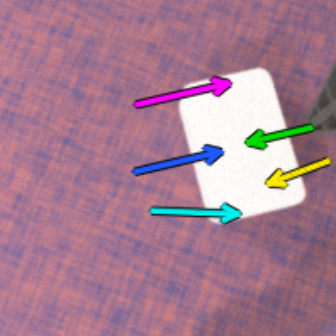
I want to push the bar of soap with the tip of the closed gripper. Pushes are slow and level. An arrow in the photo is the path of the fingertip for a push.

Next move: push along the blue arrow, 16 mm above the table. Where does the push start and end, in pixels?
From (135, 171) to (220, 151)

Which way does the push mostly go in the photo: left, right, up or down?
right

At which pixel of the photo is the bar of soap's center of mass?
(238, 147)

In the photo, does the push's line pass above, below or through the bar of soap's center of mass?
Through it

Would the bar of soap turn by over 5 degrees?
No
